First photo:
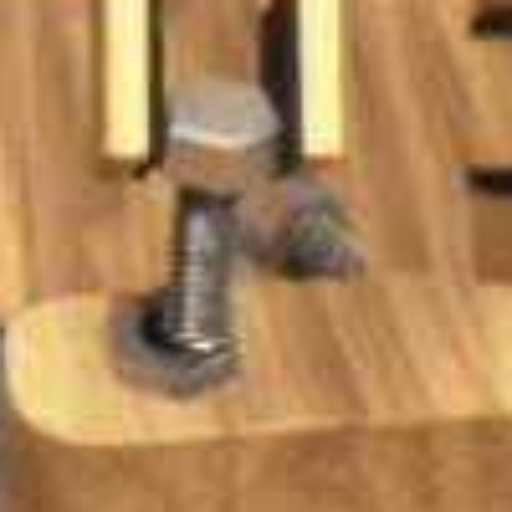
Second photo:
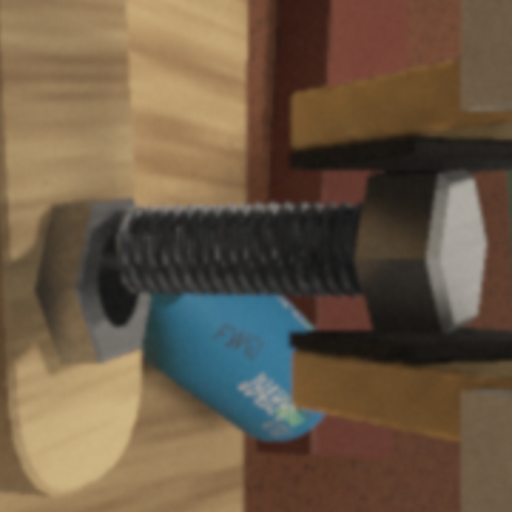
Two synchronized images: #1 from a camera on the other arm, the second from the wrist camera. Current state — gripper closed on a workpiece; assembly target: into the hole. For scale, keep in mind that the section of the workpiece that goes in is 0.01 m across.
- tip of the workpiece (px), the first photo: x=197, y=328
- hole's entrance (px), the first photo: x=173, y=328
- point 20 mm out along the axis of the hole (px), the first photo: x=184, y=216
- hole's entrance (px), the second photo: x=119, y=279
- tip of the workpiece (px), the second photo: x=136, y=250
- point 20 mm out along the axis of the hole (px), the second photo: x=293, y=280
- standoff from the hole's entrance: 1.3 mm
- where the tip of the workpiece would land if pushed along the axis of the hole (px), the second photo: x=125, y=250
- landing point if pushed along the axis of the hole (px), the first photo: x=196, y=335

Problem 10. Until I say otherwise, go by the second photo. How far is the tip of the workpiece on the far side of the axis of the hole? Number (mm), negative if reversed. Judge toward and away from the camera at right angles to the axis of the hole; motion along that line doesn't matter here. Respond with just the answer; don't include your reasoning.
+1.4

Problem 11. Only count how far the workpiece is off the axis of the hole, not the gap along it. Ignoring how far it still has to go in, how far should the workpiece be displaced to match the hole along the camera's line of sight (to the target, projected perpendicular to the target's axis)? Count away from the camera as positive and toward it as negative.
-1.4 mm

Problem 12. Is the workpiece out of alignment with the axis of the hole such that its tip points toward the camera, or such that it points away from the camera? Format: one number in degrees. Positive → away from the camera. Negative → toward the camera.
+3.2

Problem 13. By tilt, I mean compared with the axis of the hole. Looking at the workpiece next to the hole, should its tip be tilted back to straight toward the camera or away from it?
Its tip should be tilted back toward the camera.

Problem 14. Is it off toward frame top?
Yes

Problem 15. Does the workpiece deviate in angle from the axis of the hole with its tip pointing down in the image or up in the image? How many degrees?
up, 0.1 degrees
